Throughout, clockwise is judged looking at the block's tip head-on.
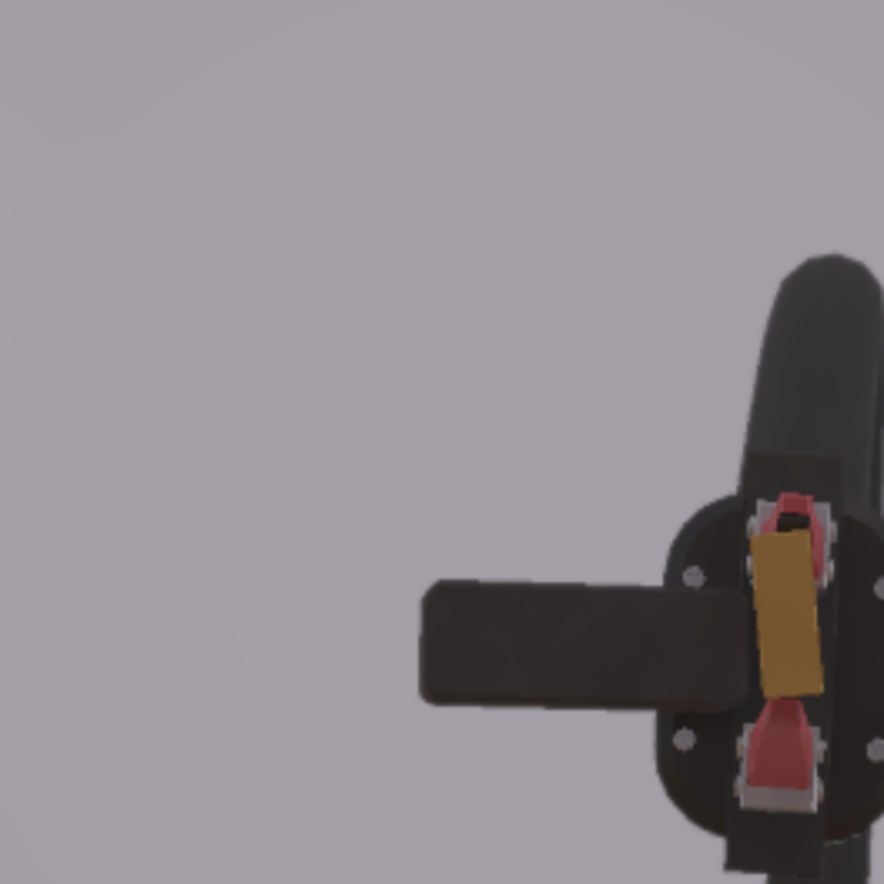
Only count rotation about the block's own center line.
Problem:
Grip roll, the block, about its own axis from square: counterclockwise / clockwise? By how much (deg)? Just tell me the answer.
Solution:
Counterclockwise, 8 deg
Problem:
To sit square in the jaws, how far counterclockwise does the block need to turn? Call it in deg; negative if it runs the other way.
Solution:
-8
